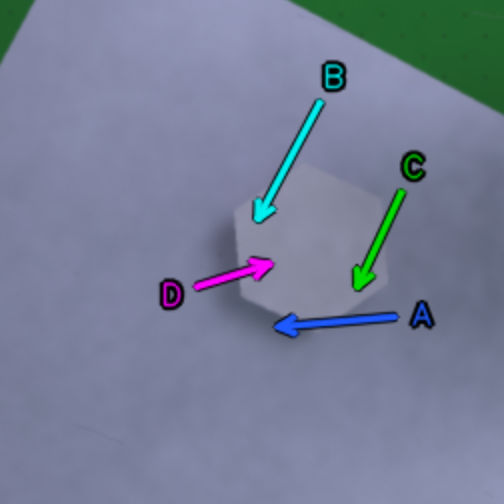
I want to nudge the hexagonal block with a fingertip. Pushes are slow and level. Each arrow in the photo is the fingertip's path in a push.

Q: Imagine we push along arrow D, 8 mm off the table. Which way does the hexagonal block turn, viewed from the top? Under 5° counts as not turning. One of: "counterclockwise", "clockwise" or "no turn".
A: no turn

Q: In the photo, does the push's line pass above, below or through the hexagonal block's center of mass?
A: Through it

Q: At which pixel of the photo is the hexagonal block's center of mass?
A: (309, 249)

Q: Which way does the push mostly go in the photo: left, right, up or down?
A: right

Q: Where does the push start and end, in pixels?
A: From (196, 286) to (269, 264)
